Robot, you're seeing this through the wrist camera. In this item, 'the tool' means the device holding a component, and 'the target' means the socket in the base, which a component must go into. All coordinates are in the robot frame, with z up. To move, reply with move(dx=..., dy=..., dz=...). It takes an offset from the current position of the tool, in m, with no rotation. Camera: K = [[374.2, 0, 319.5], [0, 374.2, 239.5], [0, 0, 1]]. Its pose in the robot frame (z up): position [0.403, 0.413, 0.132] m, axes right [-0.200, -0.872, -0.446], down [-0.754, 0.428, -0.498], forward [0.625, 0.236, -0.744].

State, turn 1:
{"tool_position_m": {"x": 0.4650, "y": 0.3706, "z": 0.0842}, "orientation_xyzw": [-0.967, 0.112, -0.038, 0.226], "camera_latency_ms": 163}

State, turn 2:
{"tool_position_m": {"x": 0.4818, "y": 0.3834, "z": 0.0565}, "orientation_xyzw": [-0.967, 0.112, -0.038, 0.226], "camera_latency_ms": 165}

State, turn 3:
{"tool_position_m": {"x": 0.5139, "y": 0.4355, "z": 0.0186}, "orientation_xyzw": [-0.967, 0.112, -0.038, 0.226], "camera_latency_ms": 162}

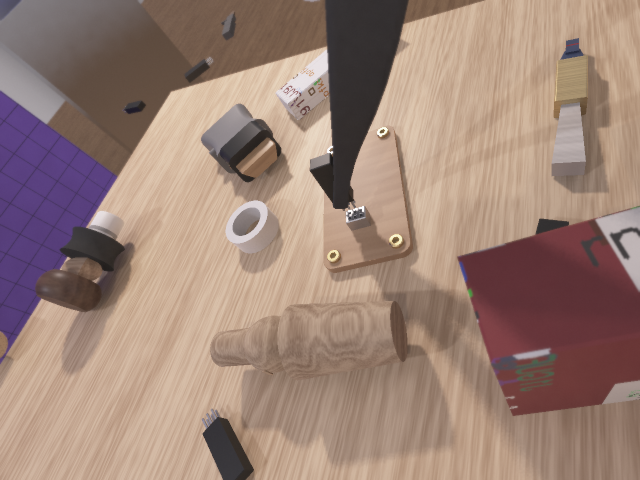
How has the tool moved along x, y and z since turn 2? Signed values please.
{"x": 0.0321, "y": 0.0521, "z": -0.0379}
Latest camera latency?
162 ms
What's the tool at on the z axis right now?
0.0186
